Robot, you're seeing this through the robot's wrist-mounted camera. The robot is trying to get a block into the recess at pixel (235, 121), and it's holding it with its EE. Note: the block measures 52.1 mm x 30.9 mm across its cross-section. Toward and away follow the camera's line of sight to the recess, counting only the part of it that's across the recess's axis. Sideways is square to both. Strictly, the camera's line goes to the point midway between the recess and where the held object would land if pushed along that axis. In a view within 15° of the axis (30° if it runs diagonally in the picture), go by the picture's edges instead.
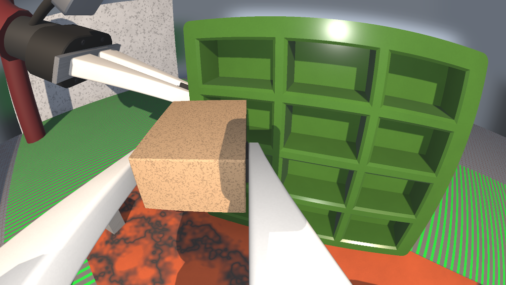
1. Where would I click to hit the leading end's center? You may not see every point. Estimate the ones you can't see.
[210, 120]
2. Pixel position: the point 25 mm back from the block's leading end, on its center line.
[204, 136]
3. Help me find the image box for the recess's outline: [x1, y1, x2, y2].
[202, 97, 271, 146]
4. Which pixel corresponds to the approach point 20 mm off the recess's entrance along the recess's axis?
[223, 132]
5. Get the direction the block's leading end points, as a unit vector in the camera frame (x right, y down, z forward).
[0.00, -0.49, 0.87]
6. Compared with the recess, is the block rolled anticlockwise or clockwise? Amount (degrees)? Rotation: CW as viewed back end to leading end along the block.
Clockwise, 1°
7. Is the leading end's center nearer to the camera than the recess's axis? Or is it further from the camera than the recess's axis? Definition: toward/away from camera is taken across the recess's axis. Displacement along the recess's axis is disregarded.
Further
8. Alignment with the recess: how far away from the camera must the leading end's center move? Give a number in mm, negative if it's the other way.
-10
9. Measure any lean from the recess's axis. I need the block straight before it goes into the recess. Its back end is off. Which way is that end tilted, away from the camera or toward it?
Toward the camera.
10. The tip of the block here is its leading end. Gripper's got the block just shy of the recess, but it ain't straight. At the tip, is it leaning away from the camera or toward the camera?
Away
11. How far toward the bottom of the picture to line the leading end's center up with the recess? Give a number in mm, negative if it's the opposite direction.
12
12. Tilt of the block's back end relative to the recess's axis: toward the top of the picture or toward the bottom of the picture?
Down
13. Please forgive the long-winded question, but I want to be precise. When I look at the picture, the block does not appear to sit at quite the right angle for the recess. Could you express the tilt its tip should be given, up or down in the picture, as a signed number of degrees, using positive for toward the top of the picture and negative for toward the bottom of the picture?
-15°
